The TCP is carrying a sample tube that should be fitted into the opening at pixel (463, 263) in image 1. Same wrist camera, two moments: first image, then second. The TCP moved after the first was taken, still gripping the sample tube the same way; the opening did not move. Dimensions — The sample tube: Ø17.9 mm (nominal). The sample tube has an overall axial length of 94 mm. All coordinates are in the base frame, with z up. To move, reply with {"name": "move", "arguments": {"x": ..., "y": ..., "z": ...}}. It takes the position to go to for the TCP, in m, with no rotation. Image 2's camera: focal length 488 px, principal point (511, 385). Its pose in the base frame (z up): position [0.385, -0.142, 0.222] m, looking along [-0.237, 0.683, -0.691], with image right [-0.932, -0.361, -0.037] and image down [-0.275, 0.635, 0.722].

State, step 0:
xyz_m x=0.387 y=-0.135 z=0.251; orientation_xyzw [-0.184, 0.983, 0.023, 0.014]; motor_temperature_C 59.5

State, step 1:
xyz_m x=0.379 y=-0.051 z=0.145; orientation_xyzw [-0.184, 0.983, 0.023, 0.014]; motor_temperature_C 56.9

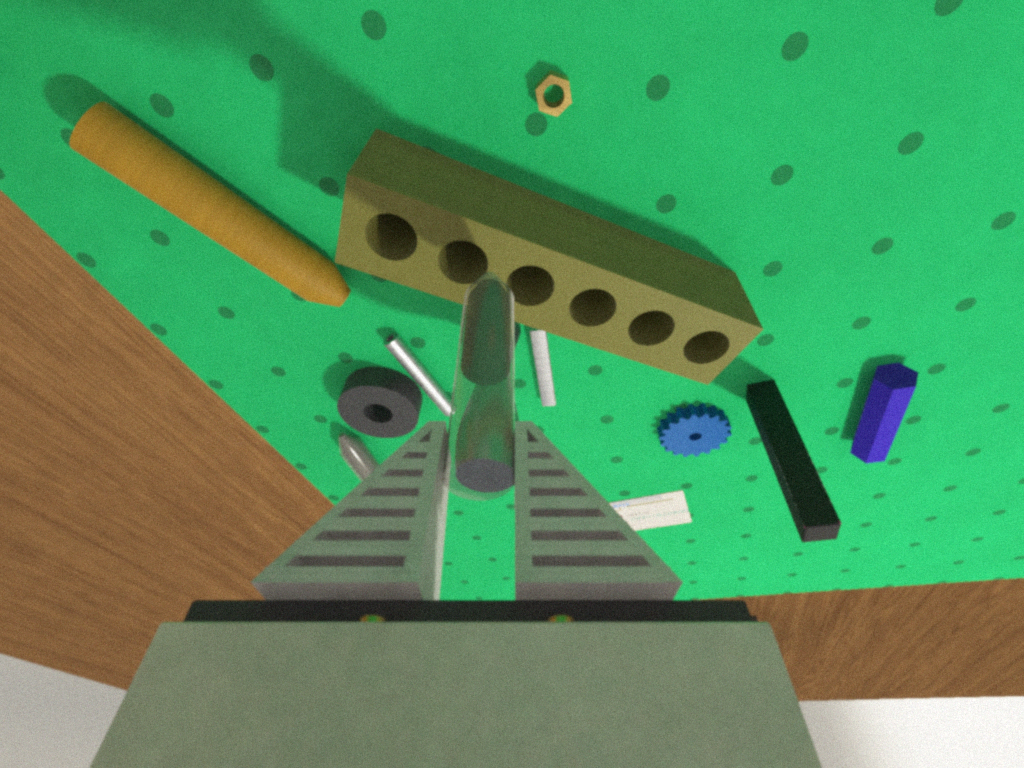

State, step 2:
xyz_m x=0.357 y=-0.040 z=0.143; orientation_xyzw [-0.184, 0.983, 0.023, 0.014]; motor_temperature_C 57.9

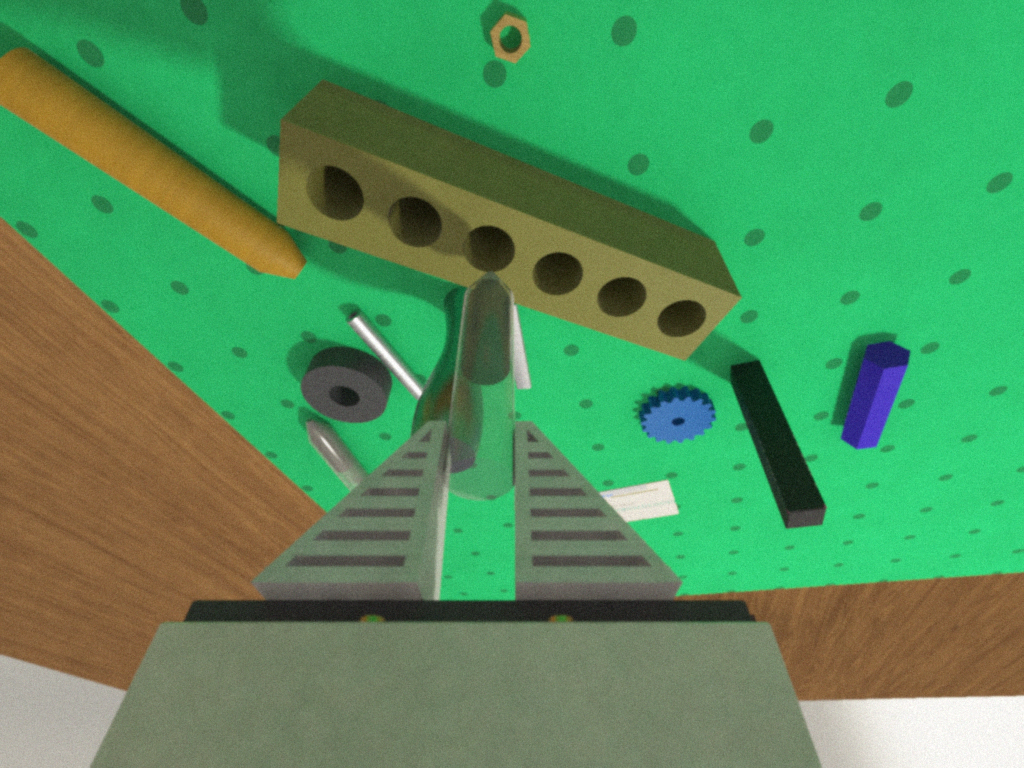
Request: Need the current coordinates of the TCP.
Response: x=0.357 y=-0.040 z=0.143
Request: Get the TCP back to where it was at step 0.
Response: {"name": "move", "arguments": {"x": 0.387, "y": -0.135, "z": 0.251}}
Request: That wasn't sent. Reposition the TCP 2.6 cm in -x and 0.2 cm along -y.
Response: {"name": "move", "arguments": {"x": 0.331, "y": -0.042, "z": 0.143}}
